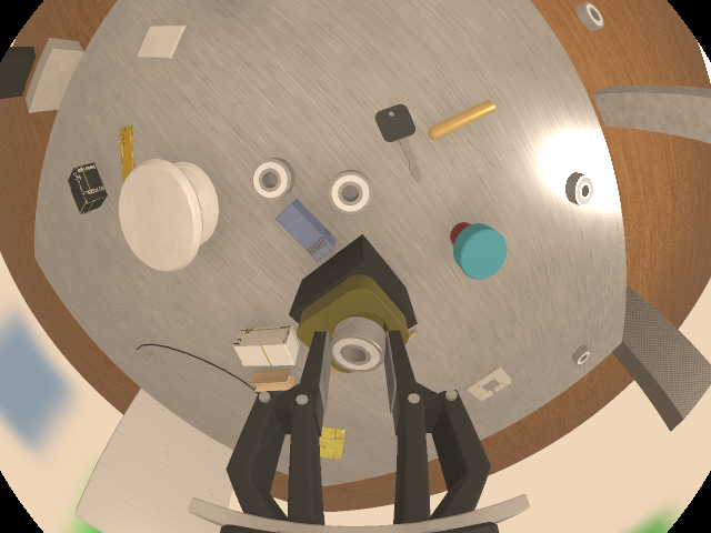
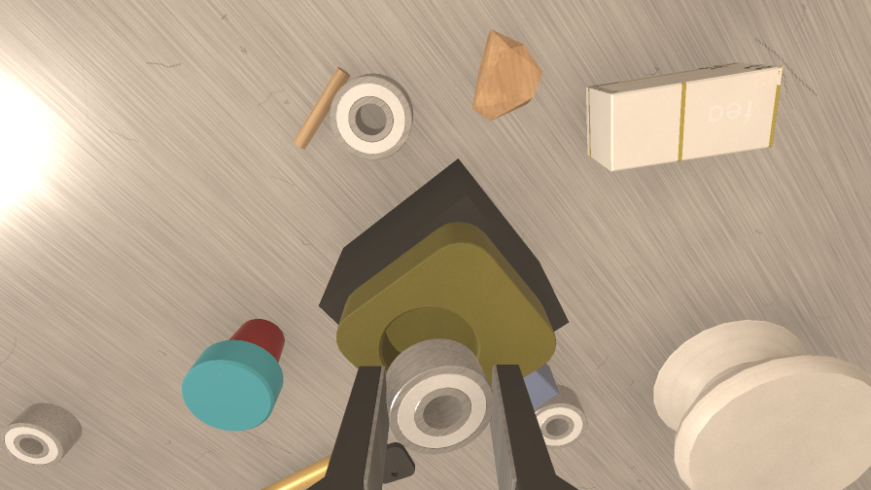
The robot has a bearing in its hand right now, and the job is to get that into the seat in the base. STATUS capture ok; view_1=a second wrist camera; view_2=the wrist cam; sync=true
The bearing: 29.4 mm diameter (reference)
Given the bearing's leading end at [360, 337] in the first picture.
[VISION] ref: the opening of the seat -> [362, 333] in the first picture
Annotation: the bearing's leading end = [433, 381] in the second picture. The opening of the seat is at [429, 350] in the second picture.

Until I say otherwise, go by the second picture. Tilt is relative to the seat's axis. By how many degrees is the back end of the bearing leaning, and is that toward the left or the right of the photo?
11°, toward the right.

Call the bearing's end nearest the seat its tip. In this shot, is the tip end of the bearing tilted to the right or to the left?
It's tilted to the left.

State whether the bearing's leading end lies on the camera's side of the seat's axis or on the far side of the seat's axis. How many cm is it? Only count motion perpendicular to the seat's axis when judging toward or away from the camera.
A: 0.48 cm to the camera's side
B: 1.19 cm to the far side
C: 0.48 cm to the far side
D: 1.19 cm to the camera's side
C

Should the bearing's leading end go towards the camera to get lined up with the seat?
Yes

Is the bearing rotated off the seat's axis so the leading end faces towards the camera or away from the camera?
Away

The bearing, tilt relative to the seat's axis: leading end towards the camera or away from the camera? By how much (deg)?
3° away

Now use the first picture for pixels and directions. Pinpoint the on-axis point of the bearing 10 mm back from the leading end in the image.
[356, 350]

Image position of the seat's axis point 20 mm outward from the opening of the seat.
[362, 358]

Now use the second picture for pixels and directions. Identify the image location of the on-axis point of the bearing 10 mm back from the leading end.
[440, 403]

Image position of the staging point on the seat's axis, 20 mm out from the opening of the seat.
[429, 395]

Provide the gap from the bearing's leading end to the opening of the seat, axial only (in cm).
0.85

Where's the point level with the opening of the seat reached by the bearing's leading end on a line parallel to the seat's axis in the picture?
[433, 363]

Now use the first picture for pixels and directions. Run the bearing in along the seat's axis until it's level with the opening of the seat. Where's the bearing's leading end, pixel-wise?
[360, 327]
